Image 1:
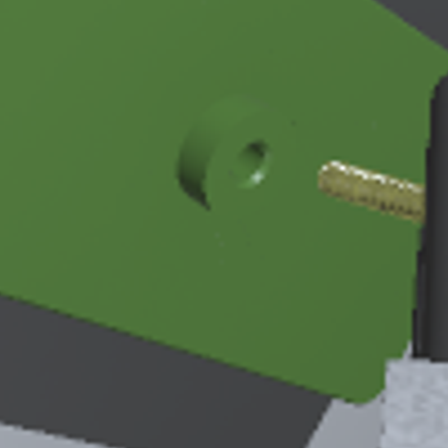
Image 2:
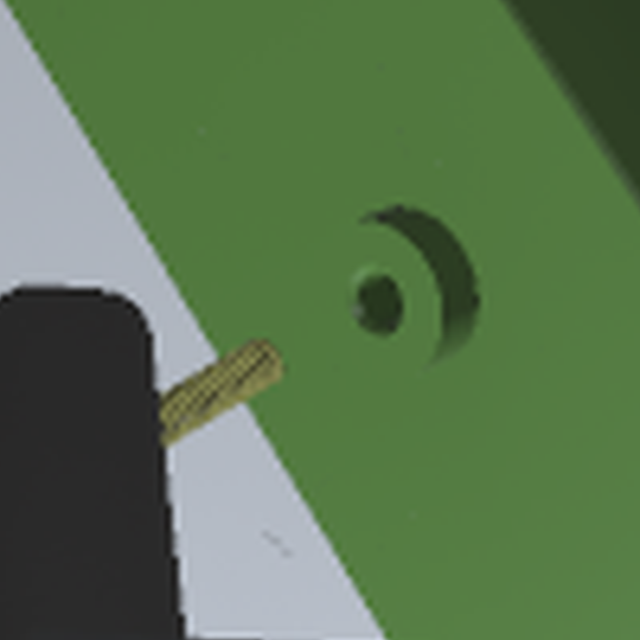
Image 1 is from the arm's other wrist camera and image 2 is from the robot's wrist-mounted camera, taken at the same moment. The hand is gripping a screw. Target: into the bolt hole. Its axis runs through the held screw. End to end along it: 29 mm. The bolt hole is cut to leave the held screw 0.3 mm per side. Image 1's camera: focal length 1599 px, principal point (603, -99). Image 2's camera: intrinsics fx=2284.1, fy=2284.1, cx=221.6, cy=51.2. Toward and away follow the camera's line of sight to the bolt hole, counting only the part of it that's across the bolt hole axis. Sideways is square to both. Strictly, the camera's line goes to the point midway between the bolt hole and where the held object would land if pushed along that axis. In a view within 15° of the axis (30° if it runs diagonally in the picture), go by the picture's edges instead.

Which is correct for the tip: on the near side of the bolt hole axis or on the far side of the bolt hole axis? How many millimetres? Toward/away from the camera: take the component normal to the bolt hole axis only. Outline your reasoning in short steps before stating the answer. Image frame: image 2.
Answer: Image 2: tip at (267, 359), bolt hole at (375, 301)
Image 1: tip at (329, 177), bolt hole at (251, 164)
Let g be the gap along the axis, d the offset away from image 2's camera, and s the offset downward in image 2
s ≈ 0.9 mm
In image 2 it looks 9.7 mm out along the axis: 0.67 g + 0.75 d = 9.7
In image 1 it looks -3.2 mm across the axis (down is positive): -0.99 d - 0.15 s = -3.2
Solving: g = 11.0 mm, d = 3.1 mm
Answer: 3.1 mm to the far side
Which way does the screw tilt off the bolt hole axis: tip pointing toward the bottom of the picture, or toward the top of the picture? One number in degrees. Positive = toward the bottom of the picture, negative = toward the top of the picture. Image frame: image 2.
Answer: -6
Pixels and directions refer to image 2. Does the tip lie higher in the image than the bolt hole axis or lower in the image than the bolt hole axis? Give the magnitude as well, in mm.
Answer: 0.9 mm lower
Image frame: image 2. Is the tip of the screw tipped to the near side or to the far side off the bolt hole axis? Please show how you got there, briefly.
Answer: If it were straight, the screw would be seen about 45° from end-on
It's seen about 54° from end-on
Its back end leans 54 - 45 = 9° to the far side, so its tip points to the near side
Answer: near side
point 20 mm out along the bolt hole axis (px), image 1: (370, 235)
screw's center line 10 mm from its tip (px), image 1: (394, 196)
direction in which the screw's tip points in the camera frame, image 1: [-0.81, -0.11, 0.57]
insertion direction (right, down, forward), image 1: [-0.78, -0.30, 0.56]
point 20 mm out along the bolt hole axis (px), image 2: (213, 369)
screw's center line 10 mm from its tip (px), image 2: (176, 412)
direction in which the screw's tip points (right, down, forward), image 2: [0.71, -0.33, 0.62]
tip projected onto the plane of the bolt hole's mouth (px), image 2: (354, 322)
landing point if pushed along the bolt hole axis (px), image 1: (264, 139)
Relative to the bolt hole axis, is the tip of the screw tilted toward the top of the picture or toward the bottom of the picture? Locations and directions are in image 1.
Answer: down
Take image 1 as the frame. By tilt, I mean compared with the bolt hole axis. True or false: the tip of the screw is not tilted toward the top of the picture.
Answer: True
